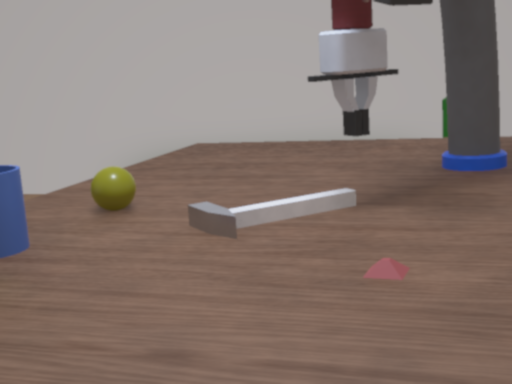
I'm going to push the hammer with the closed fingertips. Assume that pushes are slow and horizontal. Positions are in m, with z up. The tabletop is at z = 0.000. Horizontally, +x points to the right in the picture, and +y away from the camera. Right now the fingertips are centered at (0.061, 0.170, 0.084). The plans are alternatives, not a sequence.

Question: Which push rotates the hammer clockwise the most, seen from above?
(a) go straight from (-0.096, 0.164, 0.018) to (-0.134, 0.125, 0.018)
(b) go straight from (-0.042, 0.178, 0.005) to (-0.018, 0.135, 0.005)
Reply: (b)

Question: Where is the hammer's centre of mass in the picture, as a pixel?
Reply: (221, 217)

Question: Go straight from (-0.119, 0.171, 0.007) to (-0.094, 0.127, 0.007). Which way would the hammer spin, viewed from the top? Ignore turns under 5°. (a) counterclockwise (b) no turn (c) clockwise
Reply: b

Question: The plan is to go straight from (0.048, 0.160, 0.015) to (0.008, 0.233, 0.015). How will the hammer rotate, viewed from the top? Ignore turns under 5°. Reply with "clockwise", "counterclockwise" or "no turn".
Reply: counterclockwise

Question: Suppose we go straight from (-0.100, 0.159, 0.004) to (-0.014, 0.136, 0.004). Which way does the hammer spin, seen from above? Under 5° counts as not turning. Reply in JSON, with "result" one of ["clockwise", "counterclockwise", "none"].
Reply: {"result": "clockwise"}
